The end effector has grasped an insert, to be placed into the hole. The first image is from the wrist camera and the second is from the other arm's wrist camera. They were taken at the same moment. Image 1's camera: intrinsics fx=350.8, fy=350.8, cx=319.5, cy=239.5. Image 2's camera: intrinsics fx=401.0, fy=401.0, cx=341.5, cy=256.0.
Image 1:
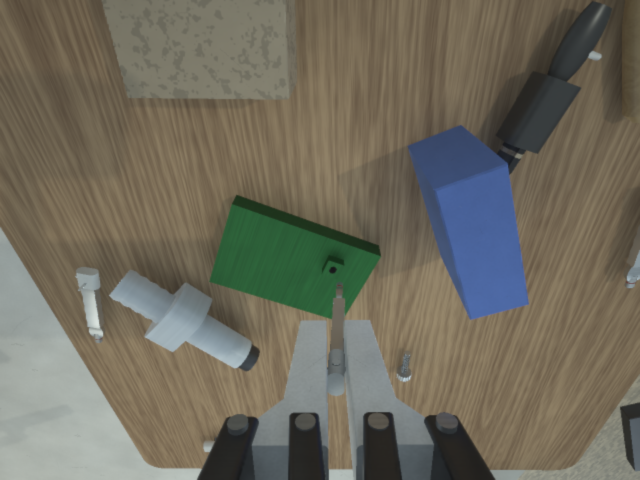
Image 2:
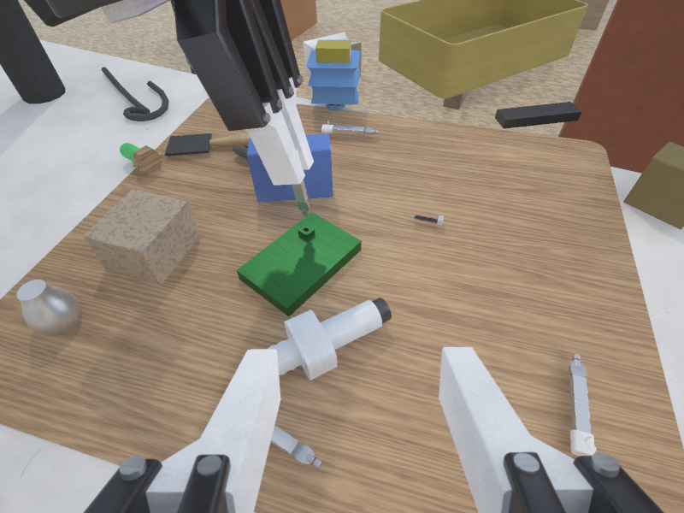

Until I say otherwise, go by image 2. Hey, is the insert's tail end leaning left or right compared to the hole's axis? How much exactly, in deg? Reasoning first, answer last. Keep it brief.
Tip at (306, 215)
20 mm back along its center line: (300, 193)
If it were straight, that would be at (303, 193)
The difference has a component of 3.0 px left
At about 1.51 px/mm, that's 3.0 / 1.51 = 2.0 mm
Its tail end leans asin(2.0 / 20) = 6° that way, so its tip points right
Final answer: Left, 6 degrees

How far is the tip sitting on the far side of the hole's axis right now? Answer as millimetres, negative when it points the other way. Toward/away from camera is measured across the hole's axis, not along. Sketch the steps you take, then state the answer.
Image 2: tip at (306, 215), hole at (306, 229)
Image 1: tip at (339, 284), hole at (332, 270)
Let g be the gap along the axis, d the offset away from image 2's camera, and s the offset to the right in image 2
s ≈ 1.2 mm
In image 2 it looks 9.9 mm out along the axis: 0.72 g + 0.7 d = 9.9
In image 1 it looks 6.7 mm out along the axis: 0.61 g - 0.33 d + 0.72 s = 6.7
Solving: g = 11.1 mm, d = 2.8 mm
Final answer: 2.8
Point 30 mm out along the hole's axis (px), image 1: (333, 314)
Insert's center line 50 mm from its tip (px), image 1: (336, 371)
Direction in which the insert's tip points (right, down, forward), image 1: [0.07, -0.46, 0.88]
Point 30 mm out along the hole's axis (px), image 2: (302, 197)
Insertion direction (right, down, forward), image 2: [0.02, 0.66, 0.75]
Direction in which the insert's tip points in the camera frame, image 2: [0.12, 0.64, 0.76]
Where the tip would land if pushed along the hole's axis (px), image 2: (307, 226)
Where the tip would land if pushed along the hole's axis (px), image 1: (339, 269)

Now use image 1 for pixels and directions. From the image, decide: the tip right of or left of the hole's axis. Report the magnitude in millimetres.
Right, 3.0 mm
